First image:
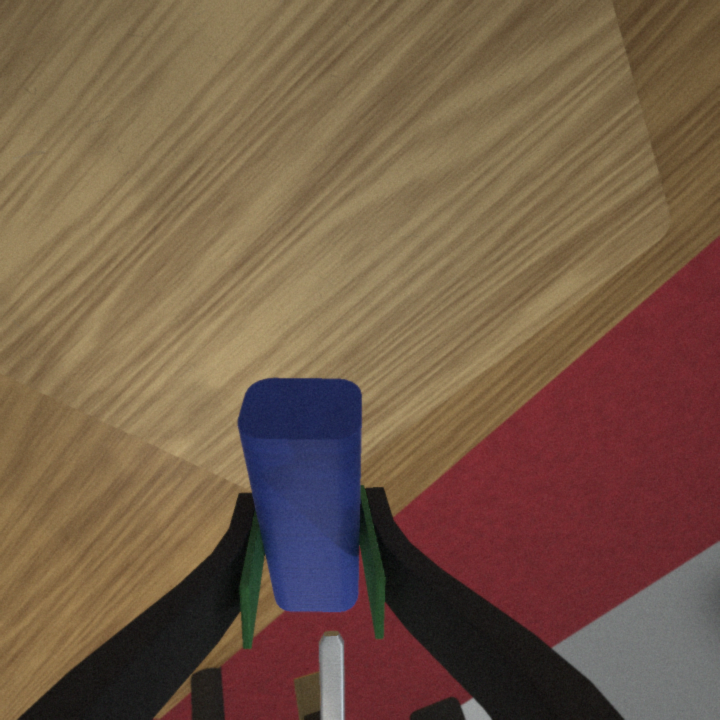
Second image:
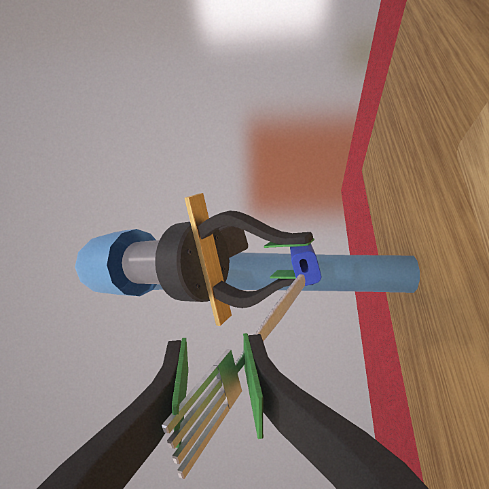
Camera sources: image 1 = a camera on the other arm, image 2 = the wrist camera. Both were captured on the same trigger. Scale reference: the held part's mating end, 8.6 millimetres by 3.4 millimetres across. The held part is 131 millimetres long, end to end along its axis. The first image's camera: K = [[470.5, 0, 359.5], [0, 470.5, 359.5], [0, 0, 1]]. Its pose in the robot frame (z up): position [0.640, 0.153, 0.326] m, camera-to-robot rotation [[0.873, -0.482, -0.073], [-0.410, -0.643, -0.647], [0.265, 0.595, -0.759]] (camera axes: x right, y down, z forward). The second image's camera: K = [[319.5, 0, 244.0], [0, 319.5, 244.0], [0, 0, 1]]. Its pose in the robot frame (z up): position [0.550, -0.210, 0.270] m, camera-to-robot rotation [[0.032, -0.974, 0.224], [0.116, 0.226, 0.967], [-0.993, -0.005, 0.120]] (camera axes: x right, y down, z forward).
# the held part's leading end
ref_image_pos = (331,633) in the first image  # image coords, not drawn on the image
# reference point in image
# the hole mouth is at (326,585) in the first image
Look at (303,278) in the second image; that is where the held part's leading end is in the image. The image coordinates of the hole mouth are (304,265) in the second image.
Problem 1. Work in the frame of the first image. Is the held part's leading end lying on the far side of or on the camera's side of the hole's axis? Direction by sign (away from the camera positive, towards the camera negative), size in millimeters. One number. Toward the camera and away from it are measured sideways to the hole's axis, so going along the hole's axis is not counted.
-2
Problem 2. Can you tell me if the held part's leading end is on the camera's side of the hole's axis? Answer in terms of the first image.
Yes
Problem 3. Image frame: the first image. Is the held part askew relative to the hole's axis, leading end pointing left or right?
Right
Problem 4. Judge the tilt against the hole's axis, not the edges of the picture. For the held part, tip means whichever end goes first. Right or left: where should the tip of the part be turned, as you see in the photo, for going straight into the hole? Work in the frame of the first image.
left
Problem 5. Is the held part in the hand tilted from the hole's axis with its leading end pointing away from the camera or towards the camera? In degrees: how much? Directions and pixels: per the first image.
Away, 21°
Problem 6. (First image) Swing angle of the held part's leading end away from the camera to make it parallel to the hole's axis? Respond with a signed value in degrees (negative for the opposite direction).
-21
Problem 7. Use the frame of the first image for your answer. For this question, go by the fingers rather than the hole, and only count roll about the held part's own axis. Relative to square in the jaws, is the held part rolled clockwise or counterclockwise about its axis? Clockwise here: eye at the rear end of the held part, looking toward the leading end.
Counterclockwise
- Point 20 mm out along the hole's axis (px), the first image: (328,614)
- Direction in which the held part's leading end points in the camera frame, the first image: [0.01, -0.95, -0.30]
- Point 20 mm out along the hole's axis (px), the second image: (306,274)
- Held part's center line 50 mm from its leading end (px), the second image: (274,316)
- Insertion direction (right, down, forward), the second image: [0.11, -0.22, 0.97]
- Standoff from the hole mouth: 29 mm
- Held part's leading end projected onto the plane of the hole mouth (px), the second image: (300,265)
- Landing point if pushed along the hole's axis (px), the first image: (328,593)
